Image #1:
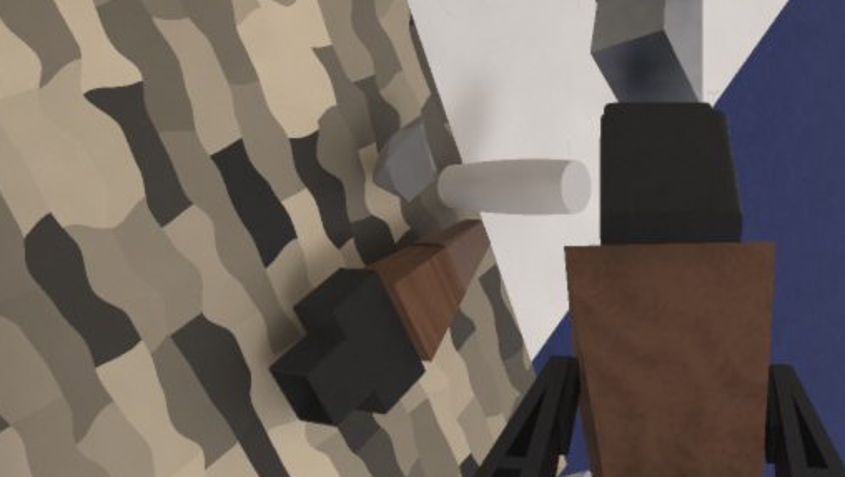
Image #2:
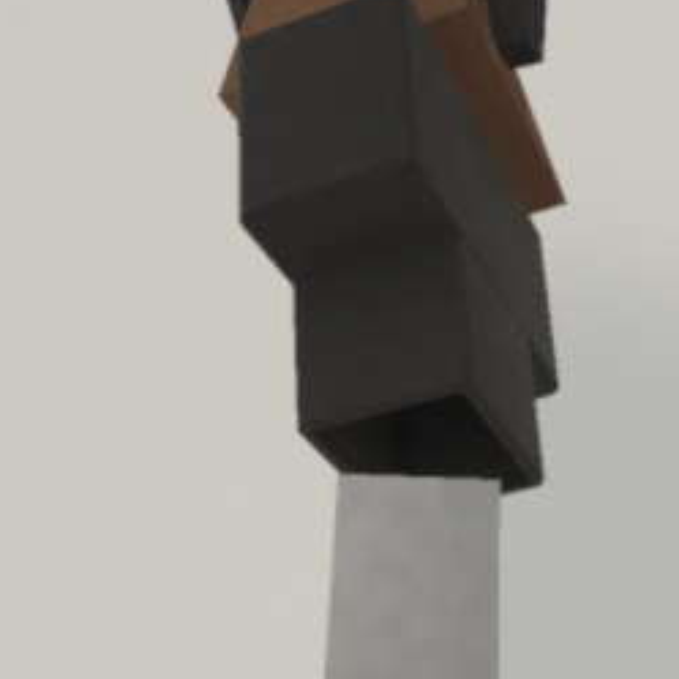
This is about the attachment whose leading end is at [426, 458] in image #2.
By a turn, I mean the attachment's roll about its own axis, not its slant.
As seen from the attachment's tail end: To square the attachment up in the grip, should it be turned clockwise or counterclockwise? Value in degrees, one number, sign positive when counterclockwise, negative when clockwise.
0
